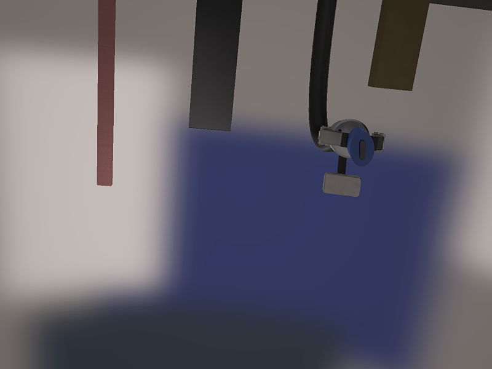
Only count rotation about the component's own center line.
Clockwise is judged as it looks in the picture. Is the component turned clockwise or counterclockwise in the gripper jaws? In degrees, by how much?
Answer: 9° counterclockwise
